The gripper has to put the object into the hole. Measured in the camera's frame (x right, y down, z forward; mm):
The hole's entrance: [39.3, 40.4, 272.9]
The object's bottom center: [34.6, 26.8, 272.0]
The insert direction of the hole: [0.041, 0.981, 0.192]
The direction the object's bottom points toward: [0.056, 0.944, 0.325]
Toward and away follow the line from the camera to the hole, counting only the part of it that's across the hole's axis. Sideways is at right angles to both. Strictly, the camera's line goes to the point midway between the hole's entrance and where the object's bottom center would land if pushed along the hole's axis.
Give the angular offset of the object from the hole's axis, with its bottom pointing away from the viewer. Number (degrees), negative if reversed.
+8
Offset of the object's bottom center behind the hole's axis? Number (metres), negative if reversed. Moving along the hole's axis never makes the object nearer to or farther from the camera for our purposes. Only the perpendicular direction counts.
+0.0012
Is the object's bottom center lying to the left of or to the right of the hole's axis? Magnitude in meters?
left, 0.0043 m
